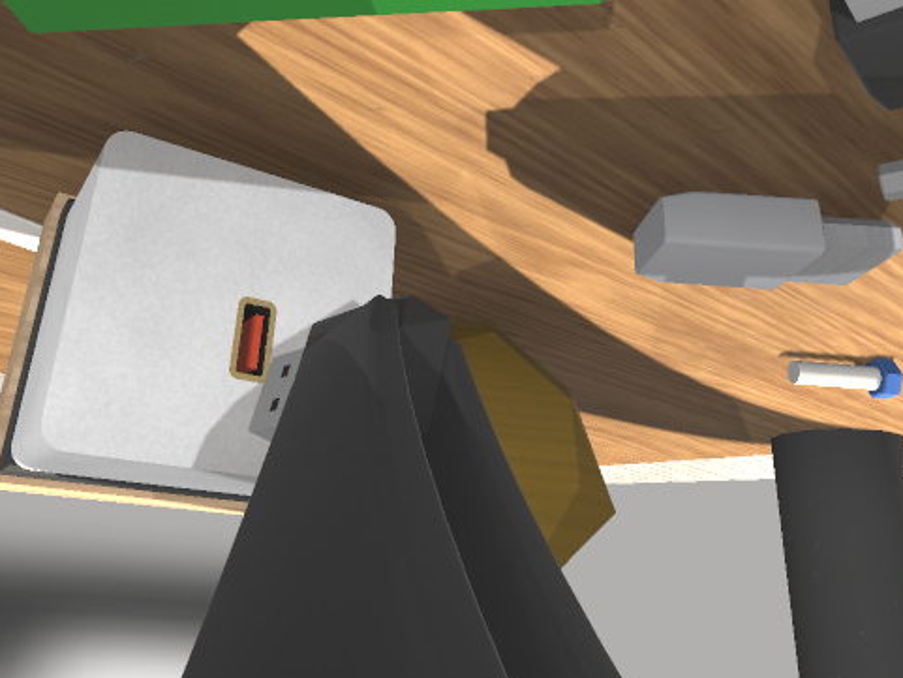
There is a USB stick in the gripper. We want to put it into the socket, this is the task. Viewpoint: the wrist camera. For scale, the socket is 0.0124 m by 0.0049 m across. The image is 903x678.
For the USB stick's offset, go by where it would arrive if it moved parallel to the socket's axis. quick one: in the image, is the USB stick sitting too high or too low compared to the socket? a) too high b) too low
b
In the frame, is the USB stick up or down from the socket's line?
It's down from the line in the frame.
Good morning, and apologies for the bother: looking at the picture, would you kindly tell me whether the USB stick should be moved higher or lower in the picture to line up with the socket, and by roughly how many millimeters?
Higher, by 10 mm
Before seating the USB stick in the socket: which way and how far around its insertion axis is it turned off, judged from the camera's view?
clockwise 13°
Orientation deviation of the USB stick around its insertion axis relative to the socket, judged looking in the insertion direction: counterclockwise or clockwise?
clockwise
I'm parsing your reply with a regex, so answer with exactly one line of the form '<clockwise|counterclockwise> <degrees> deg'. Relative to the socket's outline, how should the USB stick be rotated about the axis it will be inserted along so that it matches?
counterclockwise 13 deg
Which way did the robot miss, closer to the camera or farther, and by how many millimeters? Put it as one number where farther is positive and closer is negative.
-9 mm
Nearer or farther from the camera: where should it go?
farther
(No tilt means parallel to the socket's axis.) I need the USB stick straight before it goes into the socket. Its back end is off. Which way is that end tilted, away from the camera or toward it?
Away from the camera.
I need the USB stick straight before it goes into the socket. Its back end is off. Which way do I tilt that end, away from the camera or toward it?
Toward the camera.
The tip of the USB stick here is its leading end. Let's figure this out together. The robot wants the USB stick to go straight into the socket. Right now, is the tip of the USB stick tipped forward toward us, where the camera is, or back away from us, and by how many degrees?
Forward toward us, 8 degrees.
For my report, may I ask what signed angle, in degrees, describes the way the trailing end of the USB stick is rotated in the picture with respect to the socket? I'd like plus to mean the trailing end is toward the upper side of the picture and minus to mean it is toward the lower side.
-5°
